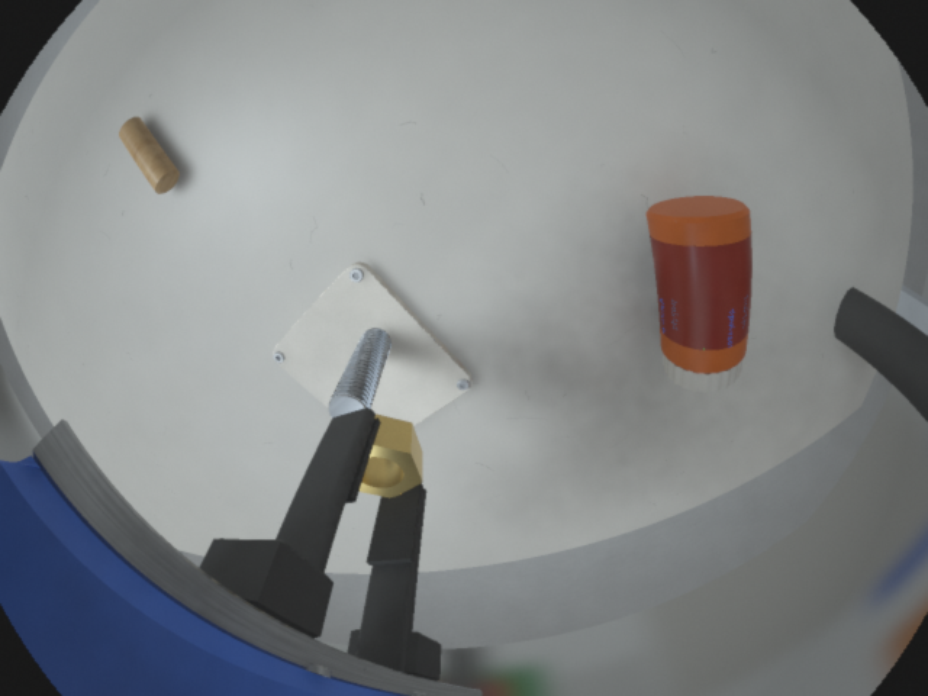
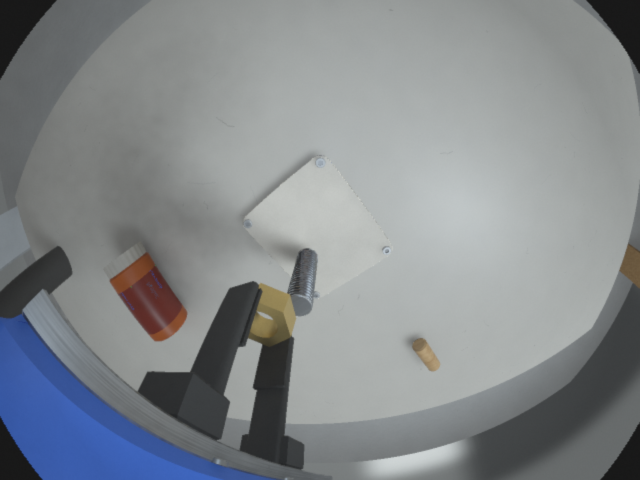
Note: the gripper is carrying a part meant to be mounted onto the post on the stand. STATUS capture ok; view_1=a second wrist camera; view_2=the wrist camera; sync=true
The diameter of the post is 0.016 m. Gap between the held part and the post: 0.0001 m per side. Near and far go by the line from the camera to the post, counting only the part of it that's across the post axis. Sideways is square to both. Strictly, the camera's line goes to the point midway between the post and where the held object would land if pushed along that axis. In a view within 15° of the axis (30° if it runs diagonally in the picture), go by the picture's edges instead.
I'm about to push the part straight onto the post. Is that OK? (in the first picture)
No. Tilt the part's back end 4° left, pivoting on its leading end. Move the part 14.6 mm left. Then guide it straight on.
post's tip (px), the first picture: (347, 412)
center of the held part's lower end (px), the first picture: (381, 442)
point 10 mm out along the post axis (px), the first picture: (340, 431)
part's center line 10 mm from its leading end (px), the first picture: (379, 464)
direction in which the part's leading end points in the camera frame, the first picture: [-0.10, -0.54, 0.84]
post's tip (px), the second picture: (298, 306)
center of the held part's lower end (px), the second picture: (268, 307)
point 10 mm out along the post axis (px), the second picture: (295, 319)
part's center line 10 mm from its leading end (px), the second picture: (262, 320)
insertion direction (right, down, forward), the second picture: [0.04, -0.44, 0.90]
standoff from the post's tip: 8.7 mm
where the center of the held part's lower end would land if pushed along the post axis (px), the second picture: (272, 296)
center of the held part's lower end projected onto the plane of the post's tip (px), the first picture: (385, 425)
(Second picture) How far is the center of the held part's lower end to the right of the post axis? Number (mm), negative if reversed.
-14.5
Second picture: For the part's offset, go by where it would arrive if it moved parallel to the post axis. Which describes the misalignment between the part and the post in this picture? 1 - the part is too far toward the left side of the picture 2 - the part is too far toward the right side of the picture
1
